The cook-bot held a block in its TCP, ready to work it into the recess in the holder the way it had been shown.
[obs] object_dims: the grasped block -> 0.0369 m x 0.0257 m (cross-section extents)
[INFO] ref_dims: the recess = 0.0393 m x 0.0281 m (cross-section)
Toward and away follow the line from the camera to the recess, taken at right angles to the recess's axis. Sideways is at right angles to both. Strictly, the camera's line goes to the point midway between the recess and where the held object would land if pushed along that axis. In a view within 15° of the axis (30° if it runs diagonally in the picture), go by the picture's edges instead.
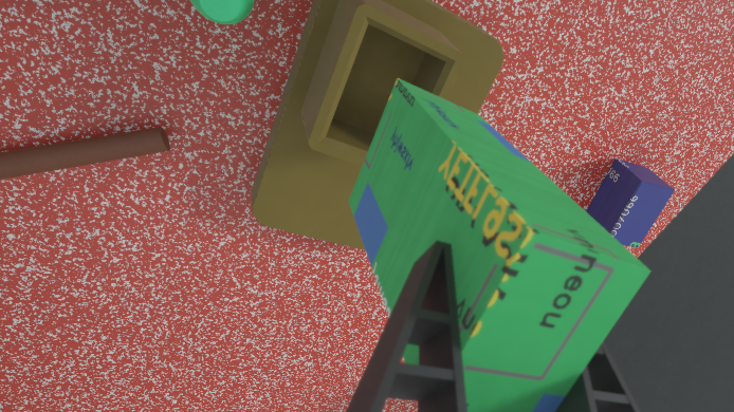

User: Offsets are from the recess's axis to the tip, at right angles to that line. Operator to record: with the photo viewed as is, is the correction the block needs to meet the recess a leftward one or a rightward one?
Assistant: Rightward
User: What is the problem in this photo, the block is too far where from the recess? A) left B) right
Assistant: A
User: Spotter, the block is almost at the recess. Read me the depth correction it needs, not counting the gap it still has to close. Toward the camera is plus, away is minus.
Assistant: +1 mm
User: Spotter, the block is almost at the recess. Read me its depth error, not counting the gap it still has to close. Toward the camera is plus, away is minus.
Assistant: -1 mm
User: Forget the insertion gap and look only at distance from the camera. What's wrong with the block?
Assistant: Too far from the camera.
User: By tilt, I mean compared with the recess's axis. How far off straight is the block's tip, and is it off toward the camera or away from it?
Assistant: 4°, away from the camera
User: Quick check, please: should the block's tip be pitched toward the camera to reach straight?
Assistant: Yes
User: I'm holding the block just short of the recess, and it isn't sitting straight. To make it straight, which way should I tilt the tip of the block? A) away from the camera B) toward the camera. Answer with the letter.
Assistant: B
